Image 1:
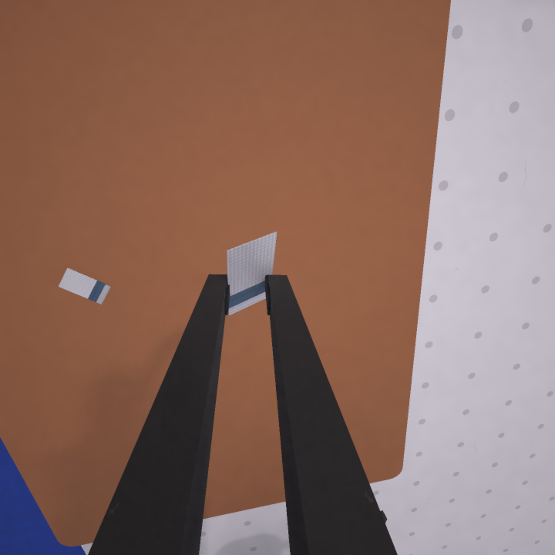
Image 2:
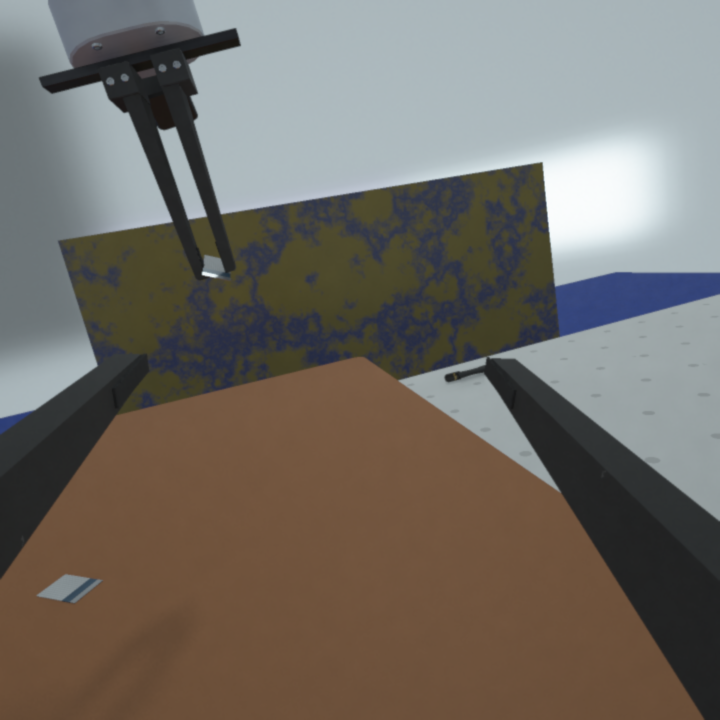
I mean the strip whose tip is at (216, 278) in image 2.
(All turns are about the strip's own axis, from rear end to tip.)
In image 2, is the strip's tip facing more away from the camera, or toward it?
toward
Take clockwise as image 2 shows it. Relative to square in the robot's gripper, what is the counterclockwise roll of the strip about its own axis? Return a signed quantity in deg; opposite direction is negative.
-31
